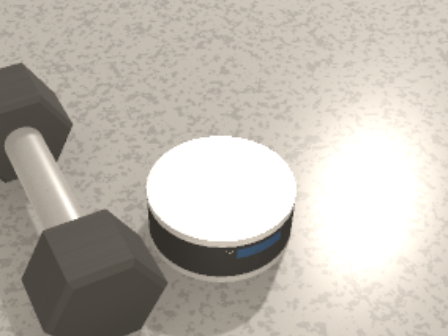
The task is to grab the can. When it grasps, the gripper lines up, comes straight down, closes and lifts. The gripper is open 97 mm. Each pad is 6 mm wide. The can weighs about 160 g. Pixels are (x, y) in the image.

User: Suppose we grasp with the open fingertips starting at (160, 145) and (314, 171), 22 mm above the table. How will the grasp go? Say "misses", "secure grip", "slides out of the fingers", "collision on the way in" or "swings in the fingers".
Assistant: slides out of the fingers
